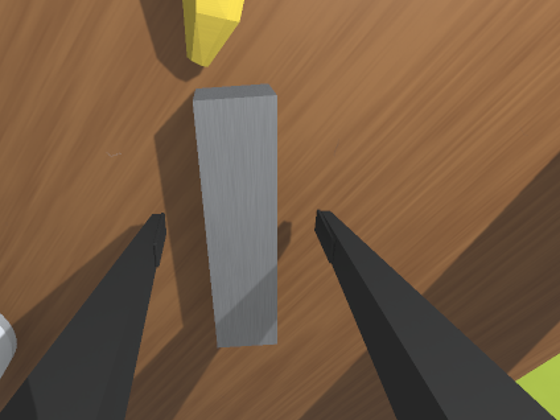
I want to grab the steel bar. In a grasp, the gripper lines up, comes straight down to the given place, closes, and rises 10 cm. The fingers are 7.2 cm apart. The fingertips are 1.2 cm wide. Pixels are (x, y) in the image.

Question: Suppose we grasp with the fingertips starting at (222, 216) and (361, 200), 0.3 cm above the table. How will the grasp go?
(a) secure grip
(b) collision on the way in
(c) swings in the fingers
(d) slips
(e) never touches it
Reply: b
